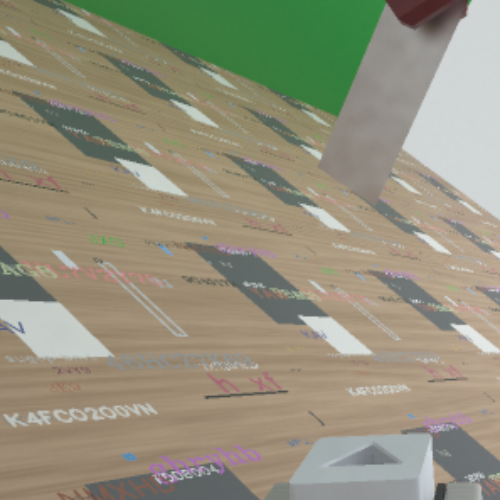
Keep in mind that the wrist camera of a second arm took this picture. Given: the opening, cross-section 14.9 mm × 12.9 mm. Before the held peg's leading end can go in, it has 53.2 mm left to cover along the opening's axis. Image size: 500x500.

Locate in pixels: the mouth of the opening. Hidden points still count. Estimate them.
(365, 456)
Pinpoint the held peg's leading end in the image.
(358, 186)
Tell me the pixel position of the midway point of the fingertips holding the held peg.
(441, 20)
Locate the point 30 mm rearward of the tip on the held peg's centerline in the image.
(426, 33)
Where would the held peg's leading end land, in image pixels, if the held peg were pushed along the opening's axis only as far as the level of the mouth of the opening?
(378, 459)
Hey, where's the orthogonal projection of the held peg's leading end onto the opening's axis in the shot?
(344, 186)
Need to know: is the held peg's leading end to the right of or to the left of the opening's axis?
Right
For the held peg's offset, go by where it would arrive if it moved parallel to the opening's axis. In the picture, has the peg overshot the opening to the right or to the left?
It has overshot to the right.
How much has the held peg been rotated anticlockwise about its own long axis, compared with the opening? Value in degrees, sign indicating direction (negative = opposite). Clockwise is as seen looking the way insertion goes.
-24
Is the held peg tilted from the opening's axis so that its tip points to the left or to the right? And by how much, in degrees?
Left, 26°
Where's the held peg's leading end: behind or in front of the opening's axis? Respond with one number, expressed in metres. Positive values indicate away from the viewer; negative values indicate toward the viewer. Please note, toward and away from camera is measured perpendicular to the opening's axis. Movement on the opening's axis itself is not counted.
-0.0023
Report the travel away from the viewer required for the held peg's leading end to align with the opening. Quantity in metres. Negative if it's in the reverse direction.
0.0023
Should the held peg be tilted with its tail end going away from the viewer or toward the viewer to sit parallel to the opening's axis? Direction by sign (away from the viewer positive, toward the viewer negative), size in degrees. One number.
18
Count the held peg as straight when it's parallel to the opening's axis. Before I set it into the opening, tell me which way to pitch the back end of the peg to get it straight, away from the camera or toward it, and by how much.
Away from the camera by 18°
